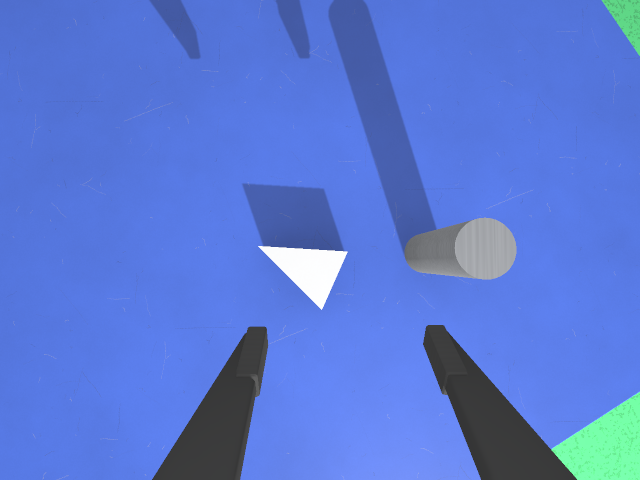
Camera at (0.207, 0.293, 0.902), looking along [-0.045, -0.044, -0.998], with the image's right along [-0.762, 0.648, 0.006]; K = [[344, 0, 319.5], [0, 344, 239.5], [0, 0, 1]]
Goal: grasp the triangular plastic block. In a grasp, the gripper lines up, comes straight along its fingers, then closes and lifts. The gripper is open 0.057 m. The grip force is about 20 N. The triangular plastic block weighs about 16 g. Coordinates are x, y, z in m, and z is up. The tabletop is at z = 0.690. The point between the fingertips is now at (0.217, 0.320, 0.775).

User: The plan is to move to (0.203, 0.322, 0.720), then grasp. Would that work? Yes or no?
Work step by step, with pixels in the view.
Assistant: Open fingertips: (305, 300) and (413, 299)
Their height above the table: 0.030 m
Way in: clear.
Between the pads: nothing. They close 0.007 m short of it.
Answer: No
